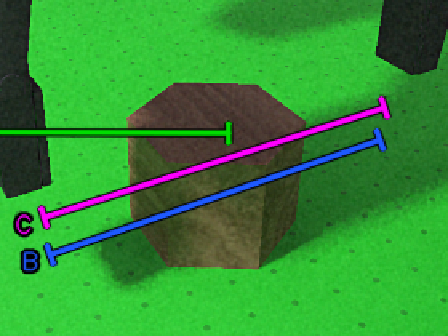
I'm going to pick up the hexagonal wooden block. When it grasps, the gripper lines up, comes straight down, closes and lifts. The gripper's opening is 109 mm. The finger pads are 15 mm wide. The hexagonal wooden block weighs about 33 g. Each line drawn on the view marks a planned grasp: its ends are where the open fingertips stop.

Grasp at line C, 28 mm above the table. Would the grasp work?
Yes
